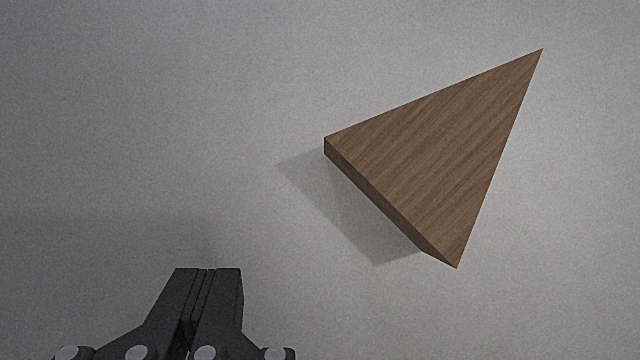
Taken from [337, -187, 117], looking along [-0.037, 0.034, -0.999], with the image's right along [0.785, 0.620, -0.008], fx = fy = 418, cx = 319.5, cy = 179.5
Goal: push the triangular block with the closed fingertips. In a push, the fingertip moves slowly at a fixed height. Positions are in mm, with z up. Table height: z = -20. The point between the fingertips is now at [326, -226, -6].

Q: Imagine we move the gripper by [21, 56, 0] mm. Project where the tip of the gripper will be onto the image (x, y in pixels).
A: [387, 177]

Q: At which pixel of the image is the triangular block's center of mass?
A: [423, 157]

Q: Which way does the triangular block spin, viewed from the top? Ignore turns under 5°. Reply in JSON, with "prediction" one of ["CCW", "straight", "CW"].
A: {"prediction": "straight"}
